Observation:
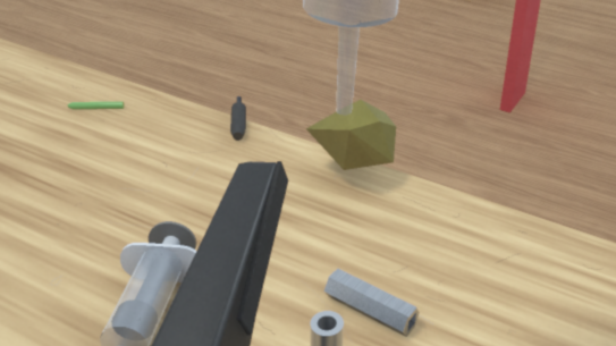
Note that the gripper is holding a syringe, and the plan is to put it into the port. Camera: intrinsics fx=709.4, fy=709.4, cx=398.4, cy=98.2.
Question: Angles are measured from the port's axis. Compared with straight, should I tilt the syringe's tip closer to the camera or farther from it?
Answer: Closer to the camera.
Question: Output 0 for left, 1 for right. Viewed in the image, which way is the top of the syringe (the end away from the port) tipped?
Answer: 1
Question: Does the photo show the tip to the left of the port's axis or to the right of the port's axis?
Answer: Right
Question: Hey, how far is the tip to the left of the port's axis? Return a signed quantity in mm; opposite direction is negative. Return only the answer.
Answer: -2.8
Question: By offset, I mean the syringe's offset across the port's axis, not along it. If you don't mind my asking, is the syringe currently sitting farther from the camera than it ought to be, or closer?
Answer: farther
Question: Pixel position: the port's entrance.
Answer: (327, 323)
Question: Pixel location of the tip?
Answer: (343, 110)
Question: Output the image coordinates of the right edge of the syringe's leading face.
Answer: (351, 111)
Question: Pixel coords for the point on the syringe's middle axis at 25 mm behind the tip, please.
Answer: (350, 3)
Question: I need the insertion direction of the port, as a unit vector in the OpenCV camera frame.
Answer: [-0.06, 0.88, 0.48]
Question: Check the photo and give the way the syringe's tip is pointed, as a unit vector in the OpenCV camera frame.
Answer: [-0.09, 0.86, 0.51]
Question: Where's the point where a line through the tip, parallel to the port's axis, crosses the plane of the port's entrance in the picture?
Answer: (338, 309)
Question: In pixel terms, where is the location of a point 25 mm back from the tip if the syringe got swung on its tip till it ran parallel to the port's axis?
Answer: (346, 1)
